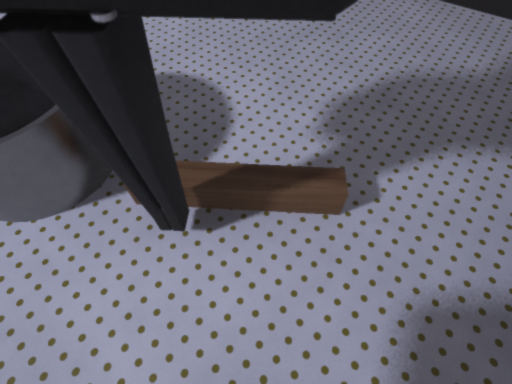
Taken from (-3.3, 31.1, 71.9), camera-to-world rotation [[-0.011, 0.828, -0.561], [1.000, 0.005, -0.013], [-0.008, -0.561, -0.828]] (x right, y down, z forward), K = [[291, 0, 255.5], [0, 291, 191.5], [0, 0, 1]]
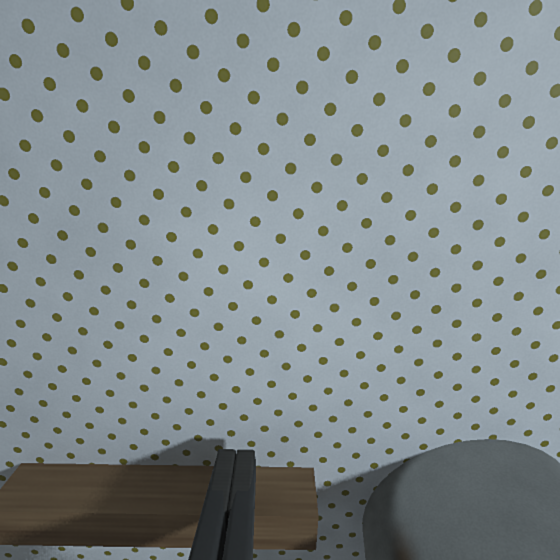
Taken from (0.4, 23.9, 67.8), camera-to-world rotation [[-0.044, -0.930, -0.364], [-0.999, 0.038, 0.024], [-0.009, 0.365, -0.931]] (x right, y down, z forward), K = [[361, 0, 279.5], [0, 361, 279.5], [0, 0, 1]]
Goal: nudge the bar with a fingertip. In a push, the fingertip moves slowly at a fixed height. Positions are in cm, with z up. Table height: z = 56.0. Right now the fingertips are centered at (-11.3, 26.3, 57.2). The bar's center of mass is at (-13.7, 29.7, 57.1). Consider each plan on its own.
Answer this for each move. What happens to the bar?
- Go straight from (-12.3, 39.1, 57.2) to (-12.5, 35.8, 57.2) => It slides along with almost no turn.
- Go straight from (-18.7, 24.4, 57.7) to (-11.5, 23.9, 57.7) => It slides, and turns counterclockwise by about 30° (seen from above).
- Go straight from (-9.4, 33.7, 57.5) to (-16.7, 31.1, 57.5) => It slides, and turns counterclockwise by about 40° (seen from above).
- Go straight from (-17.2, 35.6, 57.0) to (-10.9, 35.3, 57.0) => It slides, and turns clockwise by about 30° (seen from above).
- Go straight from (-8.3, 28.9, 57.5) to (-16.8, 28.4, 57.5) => It slides, and turns clockwise by about 35° (seen from above).
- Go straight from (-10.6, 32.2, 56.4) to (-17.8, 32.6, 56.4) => It slides, and turns counterclockwise by about 45° (seen from above).
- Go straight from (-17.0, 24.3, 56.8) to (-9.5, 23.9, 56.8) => It slides, and turns counterclockwise by about 40° (seen from above).
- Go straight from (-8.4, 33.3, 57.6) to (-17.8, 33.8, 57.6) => It slides, and turns counterclockwise by about 45° (seen from above).
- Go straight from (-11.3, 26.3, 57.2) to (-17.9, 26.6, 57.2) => It slides, and turns clockwise by about 45° (seen from above).
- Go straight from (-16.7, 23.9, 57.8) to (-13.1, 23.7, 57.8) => It slides, and turns counterclockwise by about 20° (seen from above).
